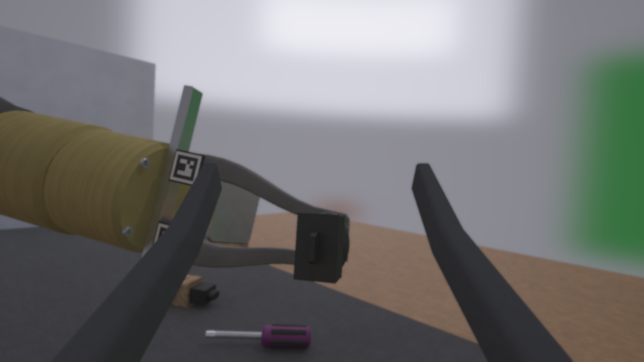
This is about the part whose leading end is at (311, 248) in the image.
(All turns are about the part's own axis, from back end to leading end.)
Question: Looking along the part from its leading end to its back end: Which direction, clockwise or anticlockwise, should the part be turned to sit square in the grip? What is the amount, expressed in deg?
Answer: Clockwise, 9.8 degrees
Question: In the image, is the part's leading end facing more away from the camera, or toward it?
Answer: Toward
